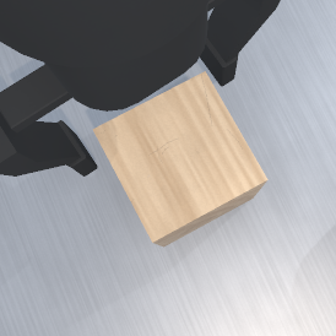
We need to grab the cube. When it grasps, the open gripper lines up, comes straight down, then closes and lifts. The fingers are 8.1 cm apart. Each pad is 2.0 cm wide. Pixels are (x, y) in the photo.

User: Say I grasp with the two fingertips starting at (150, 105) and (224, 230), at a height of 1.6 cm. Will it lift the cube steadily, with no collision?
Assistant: Yes
